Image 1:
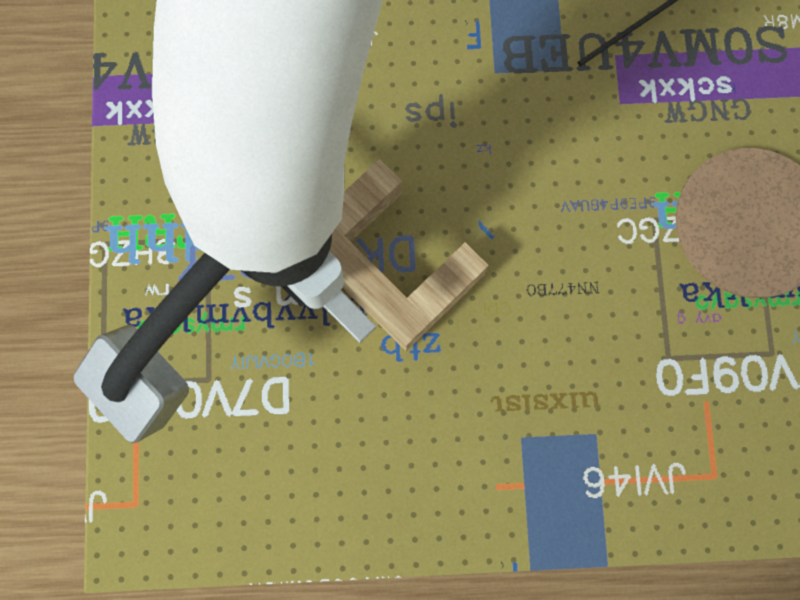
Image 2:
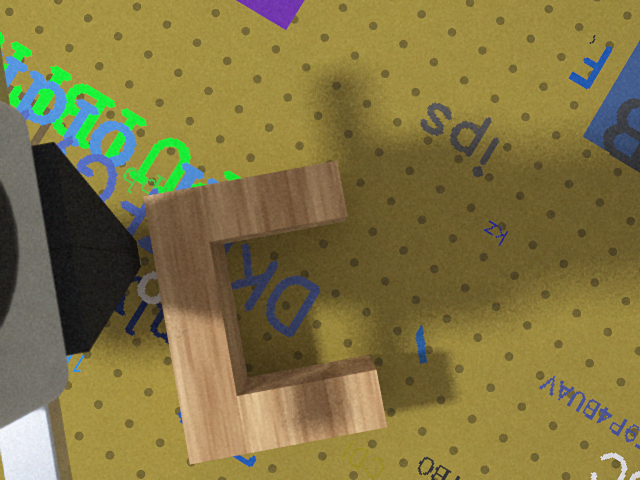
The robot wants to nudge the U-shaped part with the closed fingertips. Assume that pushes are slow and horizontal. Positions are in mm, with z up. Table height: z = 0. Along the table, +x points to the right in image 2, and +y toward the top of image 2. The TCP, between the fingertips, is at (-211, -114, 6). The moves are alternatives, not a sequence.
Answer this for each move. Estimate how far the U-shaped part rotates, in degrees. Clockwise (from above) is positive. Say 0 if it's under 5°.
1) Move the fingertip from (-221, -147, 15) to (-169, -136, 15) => 0
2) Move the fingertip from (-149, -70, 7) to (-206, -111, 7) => -18
